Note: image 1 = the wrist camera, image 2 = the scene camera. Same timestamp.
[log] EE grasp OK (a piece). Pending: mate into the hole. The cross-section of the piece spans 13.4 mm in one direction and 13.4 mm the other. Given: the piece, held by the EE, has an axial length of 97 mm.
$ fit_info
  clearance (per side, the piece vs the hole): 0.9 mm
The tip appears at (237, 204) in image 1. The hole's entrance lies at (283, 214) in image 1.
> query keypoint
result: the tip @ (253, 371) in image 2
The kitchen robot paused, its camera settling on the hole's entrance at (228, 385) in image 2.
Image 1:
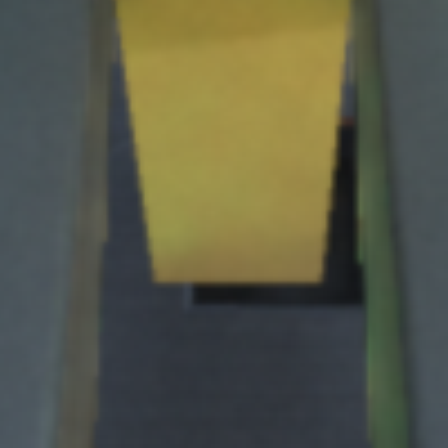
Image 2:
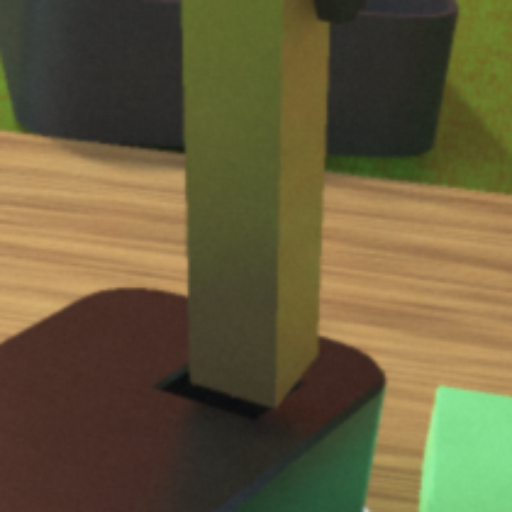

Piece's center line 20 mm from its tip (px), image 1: (236, 118)
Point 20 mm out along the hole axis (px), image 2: (246, 252)
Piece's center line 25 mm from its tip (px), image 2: (255, 221)
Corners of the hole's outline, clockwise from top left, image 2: (156, 387), (206, 354), (299, 383), (252, 417)
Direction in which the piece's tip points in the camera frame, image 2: [0.06, 0.69, 0.72]
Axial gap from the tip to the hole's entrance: 3.5 mm
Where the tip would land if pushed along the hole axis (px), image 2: (250, 393)
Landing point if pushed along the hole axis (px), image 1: (237, 206)
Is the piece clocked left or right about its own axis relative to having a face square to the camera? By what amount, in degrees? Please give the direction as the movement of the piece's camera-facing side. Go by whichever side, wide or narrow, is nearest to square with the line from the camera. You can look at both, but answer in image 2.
26° left
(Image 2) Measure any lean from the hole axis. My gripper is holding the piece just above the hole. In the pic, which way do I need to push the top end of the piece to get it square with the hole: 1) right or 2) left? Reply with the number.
1
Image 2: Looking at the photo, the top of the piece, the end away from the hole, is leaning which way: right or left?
left
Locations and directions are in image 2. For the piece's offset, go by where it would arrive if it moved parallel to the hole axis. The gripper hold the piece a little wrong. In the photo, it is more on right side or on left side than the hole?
Right side
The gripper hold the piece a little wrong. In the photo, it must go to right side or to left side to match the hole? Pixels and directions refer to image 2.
Left side
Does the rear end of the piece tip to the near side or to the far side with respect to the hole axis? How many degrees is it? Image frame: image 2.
15° to the near side
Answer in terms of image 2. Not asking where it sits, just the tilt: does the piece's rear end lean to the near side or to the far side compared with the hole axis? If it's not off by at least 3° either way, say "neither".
Near side
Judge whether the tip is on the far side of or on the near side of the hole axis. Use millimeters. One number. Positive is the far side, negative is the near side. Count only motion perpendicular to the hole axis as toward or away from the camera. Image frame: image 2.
-2.1
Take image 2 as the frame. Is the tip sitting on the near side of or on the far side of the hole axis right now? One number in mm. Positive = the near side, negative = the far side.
2.1
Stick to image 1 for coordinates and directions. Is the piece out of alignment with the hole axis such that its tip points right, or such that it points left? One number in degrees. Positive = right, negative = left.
0
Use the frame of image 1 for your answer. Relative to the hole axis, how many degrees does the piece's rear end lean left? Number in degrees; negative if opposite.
0
